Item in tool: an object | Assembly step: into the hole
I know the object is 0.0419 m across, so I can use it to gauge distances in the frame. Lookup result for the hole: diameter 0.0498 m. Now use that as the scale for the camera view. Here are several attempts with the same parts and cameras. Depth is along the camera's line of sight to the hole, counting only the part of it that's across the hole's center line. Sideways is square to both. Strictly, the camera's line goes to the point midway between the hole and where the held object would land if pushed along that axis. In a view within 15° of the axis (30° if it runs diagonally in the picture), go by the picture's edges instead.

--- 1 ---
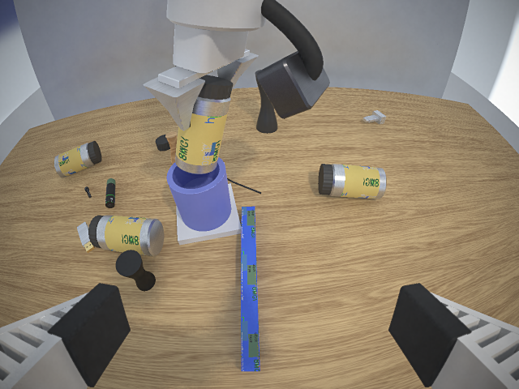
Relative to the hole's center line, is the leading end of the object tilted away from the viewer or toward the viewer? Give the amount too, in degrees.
toward, 6 degrees

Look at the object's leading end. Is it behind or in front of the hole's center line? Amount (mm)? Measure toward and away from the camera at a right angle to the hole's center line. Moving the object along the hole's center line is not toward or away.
in front, 1.2 mm

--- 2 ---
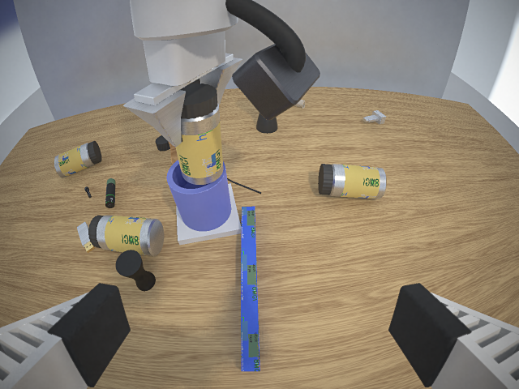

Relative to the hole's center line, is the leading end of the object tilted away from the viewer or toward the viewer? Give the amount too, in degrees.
away, 2 degrees

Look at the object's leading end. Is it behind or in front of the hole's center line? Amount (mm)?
in front, 6.4 mm

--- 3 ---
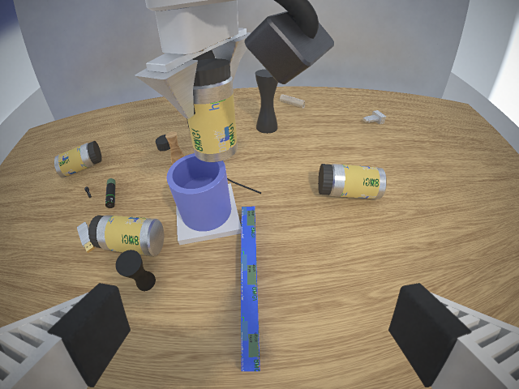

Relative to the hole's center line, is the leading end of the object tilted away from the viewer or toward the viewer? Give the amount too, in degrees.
toward, 4 degrees

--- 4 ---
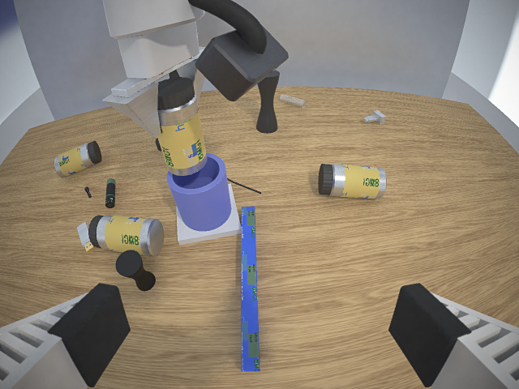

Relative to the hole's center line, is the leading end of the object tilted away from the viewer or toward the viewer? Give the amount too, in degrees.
0 degrees

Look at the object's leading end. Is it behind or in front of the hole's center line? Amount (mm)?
behind, 6.6 mm

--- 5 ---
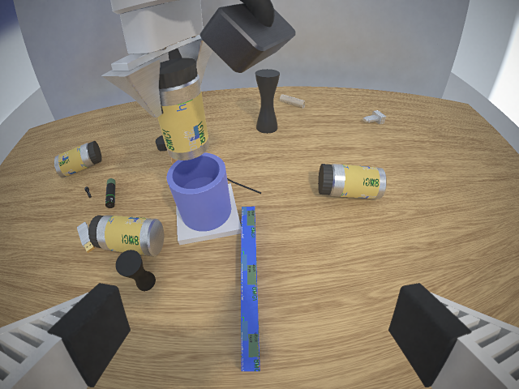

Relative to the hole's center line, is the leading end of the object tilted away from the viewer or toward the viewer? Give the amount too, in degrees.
0 degrees

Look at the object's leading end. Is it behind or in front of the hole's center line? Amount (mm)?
behind, 6.8 mm

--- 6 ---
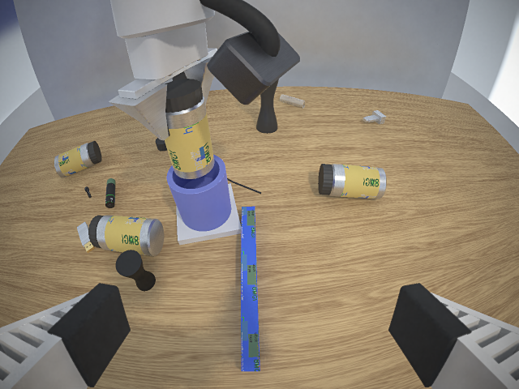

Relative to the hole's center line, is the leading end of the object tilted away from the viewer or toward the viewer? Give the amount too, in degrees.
0 degrees

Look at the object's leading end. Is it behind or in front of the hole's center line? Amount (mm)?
0.0 mm
